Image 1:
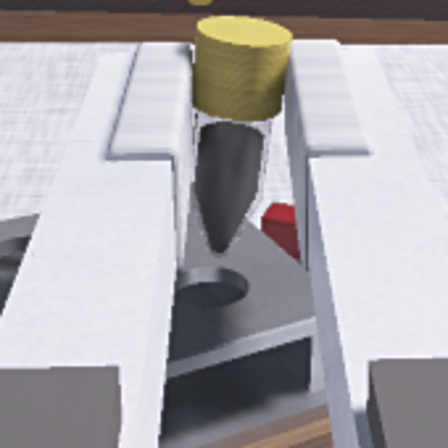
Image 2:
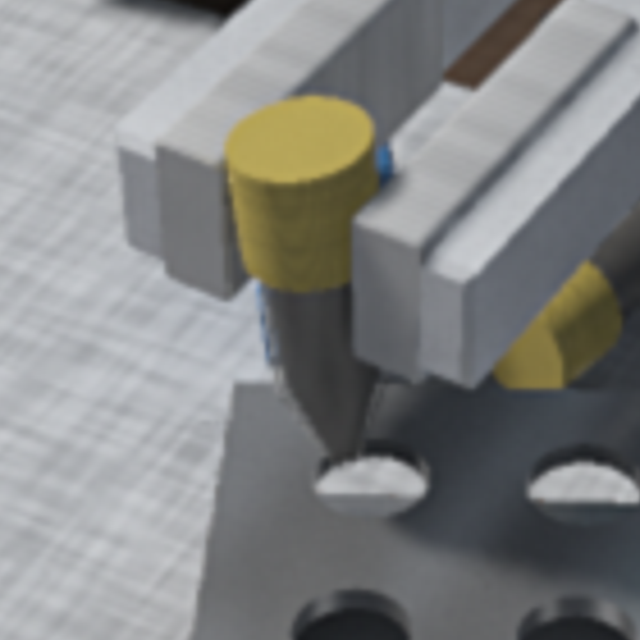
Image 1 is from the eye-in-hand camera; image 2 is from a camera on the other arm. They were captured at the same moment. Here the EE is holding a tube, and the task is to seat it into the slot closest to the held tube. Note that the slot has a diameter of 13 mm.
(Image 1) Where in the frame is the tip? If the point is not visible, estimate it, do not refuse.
(217, 253)

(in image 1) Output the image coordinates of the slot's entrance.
(210, 286)

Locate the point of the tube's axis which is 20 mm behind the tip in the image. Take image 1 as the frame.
(231, 143)

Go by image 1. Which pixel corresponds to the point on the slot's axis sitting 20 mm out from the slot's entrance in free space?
(211, 175)

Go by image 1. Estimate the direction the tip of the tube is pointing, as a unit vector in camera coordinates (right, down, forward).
[-0.12, 0.93, 0.35]

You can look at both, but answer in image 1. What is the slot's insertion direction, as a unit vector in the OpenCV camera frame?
[-0.03, 0.93, 0.35]

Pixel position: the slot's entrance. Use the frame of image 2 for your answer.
(370, 477)

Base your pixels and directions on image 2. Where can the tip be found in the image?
(344, 461)

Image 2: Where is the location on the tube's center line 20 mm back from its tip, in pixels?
(322, 305)

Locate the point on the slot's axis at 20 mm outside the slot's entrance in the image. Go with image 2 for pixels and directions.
(365, 331)

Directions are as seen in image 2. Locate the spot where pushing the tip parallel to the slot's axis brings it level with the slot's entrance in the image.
(346, 491)

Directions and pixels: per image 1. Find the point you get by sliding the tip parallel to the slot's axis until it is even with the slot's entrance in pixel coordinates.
(217, 276)

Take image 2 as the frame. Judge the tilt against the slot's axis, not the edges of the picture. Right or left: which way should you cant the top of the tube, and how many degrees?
Right, 4.4 degrees

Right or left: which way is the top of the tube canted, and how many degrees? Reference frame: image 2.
Left, 4.4 degrees

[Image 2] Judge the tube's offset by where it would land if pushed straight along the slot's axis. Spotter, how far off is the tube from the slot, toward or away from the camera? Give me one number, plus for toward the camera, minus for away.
+2 mm

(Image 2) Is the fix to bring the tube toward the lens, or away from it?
Away from the lens, 2 mm.

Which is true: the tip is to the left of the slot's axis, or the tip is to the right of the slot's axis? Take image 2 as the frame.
Left

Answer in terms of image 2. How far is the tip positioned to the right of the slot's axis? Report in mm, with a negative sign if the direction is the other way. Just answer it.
-3
